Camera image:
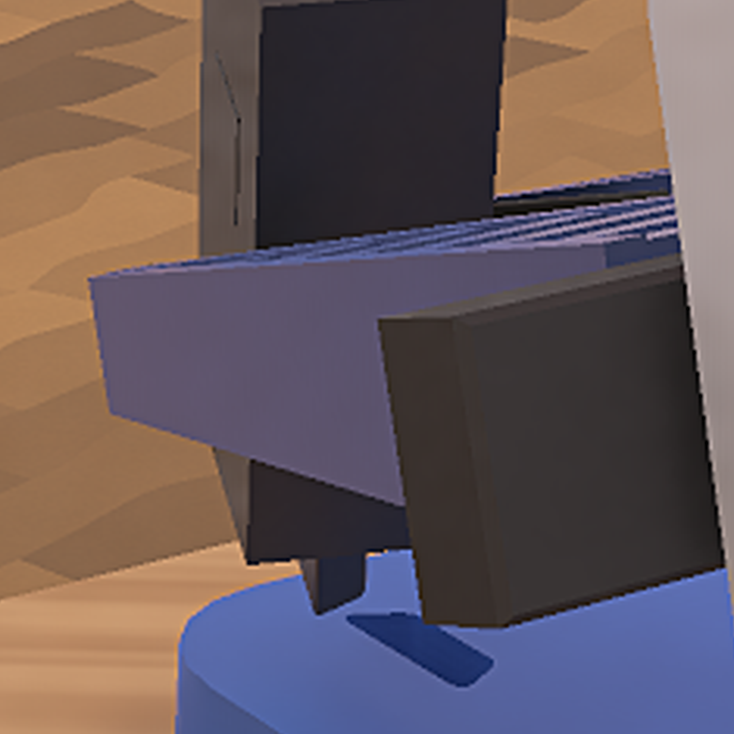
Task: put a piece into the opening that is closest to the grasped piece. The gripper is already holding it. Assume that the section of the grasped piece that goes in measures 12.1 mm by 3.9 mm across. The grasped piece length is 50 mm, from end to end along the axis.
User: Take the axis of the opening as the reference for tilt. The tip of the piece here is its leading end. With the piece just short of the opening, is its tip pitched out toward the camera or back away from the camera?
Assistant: Back away from the camera

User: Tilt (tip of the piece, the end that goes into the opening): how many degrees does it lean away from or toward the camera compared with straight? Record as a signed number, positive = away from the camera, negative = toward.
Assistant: 15°

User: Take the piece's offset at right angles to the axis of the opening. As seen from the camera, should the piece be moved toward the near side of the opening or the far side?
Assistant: far

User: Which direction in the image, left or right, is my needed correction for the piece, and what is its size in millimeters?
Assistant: Right, 7.3 mm

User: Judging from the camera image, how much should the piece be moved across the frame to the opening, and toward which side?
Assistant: 7.3 mm toward the right

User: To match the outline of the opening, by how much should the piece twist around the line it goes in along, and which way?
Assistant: Anticlockwise, 25°.

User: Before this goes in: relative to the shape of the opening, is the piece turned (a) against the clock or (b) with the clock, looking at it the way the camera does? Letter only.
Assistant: b

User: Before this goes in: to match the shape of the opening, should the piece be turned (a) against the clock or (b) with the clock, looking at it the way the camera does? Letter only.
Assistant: a
